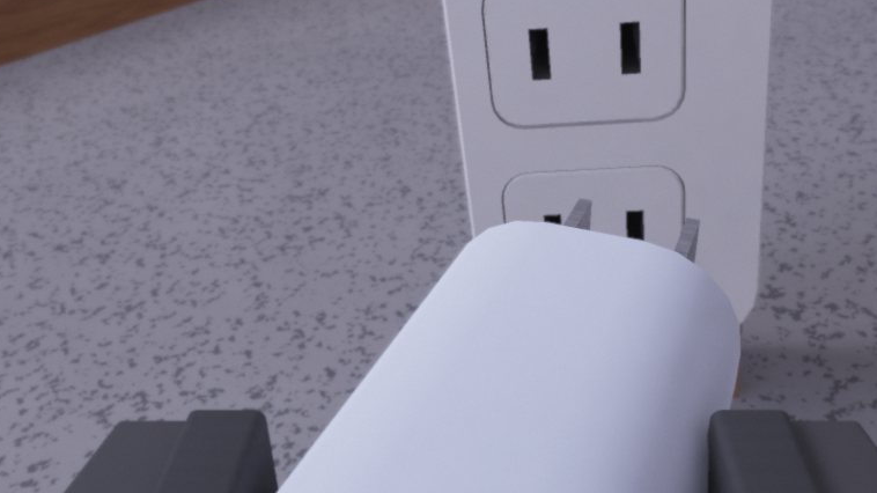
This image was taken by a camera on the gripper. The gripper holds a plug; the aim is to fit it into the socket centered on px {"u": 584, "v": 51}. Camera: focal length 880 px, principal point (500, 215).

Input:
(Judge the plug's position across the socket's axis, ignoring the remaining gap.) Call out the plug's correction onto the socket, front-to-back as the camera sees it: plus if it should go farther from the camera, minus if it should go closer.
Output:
-12.9 mm
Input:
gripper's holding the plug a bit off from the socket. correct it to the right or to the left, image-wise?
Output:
to the left
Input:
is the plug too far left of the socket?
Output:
no
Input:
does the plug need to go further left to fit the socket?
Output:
yes
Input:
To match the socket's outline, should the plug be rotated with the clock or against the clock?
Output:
against
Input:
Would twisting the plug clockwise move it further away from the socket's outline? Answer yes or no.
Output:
Yes
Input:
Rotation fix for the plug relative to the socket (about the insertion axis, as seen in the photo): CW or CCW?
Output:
CCW
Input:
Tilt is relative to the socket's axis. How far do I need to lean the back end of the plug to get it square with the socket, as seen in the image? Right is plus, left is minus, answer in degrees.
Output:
17°
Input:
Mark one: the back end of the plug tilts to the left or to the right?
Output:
left
